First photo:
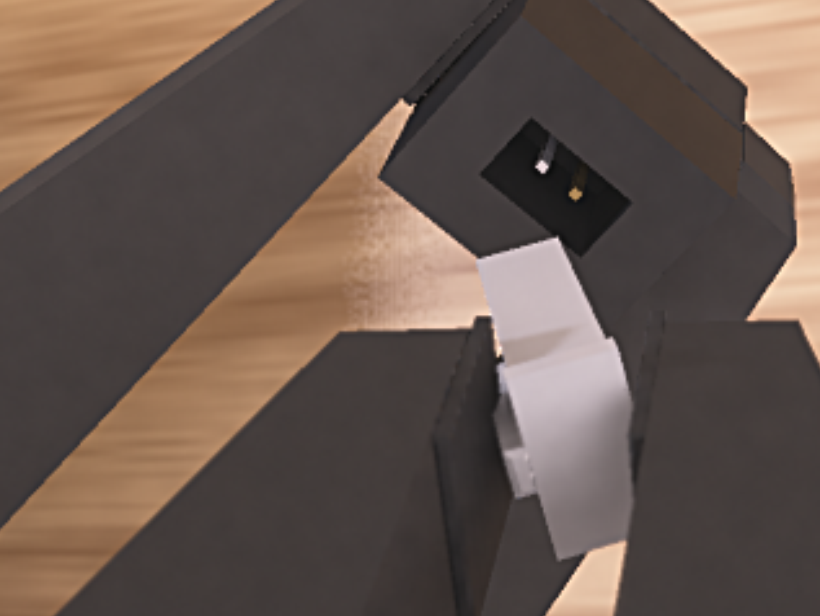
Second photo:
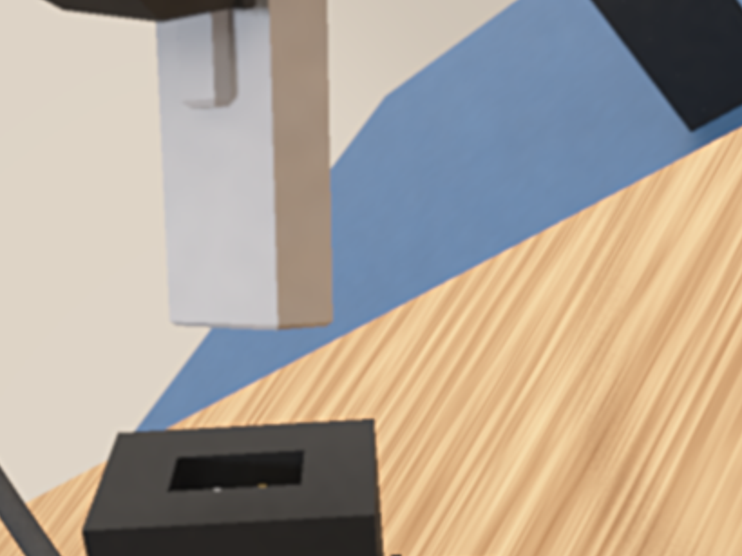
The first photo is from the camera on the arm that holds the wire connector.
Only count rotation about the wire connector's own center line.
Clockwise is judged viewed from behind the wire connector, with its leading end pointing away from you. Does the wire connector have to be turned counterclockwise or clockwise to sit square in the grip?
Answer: Clockwise
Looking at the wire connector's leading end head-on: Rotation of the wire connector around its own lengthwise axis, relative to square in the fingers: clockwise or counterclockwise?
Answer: Clockwise
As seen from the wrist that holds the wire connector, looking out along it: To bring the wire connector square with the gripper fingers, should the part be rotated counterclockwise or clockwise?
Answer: Clockwise
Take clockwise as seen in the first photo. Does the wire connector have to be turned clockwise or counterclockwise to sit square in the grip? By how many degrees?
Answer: Clockwise, 11 deg
